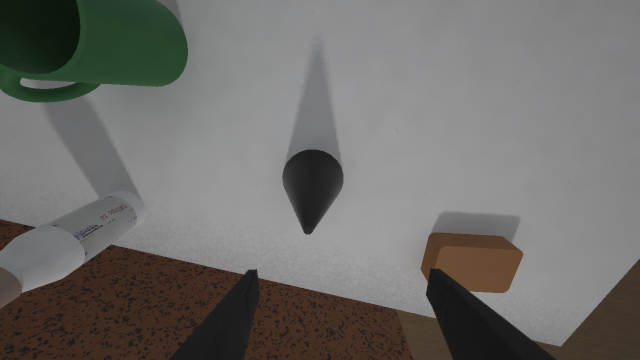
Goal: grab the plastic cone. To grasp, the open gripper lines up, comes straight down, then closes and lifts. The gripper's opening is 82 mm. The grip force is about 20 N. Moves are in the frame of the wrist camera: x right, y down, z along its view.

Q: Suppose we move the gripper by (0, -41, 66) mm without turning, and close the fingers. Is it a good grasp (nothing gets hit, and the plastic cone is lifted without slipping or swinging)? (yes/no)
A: no

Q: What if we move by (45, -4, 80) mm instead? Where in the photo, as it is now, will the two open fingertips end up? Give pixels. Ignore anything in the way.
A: (338, 235) and (437, 235)

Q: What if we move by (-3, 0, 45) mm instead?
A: (271, 253) and (392, 253)

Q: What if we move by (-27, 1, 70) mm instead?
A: (247, 244) and (352, 243)

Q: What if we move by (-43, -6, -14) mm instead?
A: (148, 282) and (340, 281)
